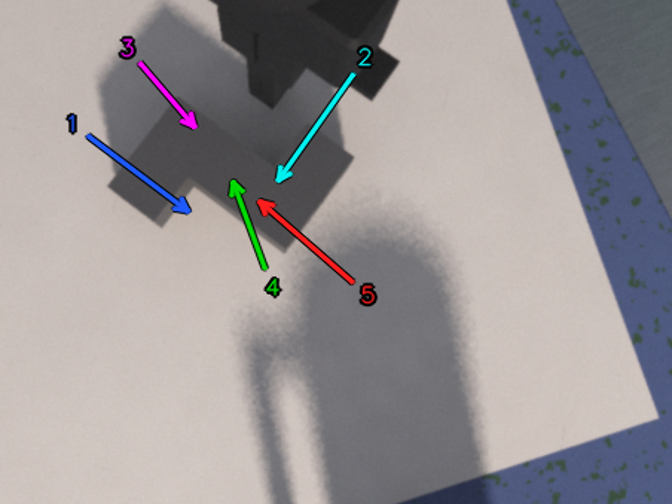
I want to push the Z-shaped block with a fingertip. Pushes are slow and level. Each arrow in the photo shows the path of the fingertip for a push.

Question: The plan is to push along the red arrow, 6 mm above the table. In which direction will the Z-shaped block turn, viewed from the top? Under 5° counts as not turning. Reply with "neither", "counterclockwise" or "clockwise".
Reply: neither
